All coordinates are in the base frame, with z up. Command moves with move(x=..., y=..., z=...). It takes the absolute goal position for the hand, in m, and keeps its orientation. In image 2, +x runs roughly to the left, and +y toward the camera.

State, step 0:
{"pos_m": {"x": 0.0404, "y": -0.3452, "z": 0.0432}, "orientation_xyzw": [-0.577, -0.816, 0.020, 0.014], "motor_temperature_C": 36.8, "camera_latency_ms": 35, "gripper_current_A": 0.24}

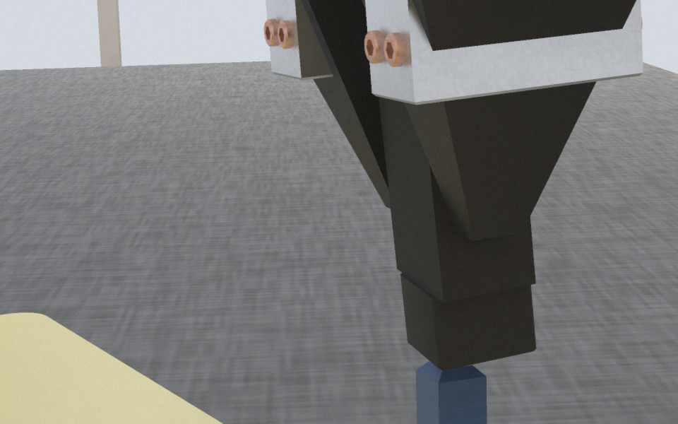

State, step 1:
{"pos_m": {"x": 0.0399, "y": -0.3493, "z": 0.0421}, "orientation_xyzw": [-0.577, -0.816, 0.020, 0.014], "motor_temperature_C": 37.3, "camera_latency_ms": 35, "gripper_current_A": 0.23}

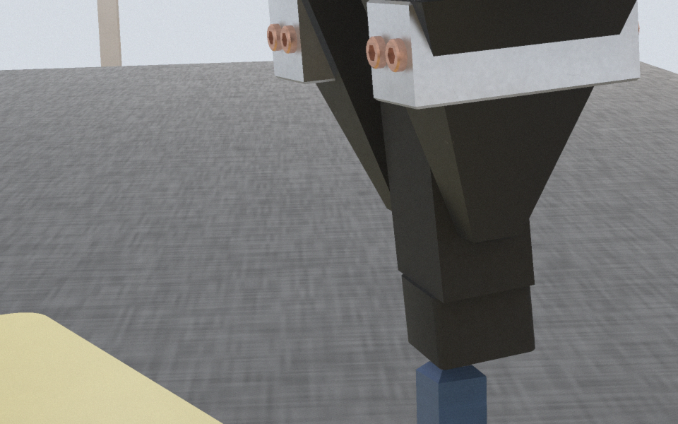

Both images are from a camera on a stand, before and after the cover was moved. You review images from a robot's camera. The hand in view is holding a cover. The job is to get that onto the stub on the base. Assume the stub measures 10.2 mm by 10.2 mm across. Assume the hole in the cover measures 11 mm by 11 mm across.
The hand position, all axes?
{"x": 0.0399, "y": -0.3493, "z": 0.0421}
